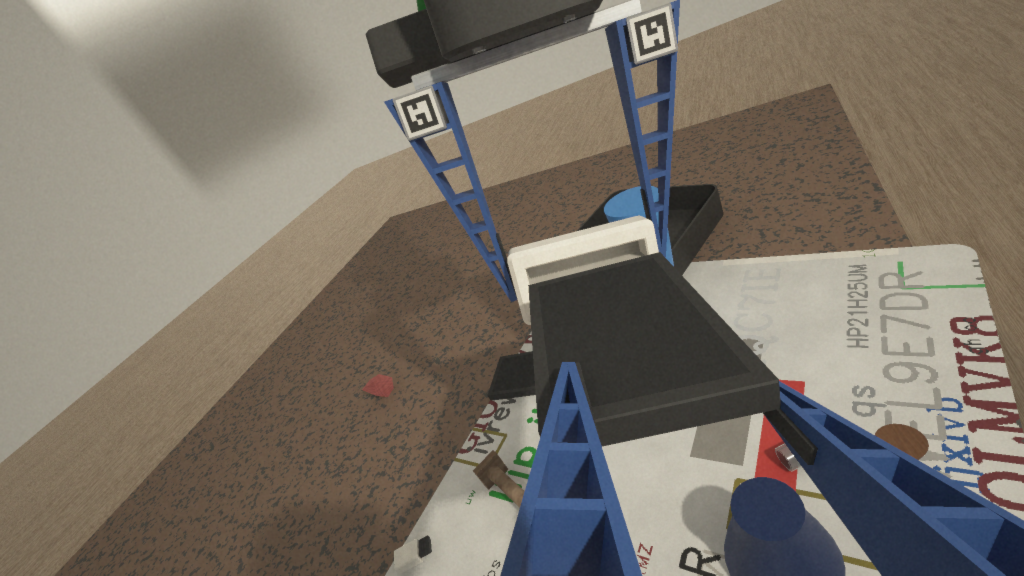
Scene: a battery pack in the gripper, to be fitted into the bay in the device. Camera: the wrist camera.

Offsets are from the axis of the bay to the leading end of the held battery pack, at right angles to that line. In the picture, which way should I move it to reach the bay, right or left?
left

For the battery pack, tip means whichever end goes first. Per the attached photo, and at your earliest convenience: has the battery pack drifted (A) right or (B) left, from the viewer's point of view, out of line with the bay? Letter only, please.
A

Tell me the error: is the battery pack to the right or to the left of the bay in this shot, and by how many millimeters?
To the right, 0.7 millimeters

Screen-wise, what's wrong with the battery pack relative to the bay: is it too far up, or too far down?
It's too far down on the screen.

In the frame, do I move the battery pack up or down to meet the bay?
up

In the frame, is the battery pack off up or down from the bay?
down

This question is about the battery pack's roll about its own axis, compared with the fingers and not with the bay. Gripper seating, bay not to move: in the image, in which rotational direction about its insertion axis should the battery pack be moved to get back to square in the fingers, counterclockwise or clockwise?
Clockwise

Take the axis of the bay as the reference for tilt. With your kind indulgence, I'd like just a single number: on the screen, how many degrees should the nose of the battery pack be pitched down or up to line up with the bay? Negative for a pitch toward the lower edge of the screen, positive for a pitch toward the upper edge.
-7°
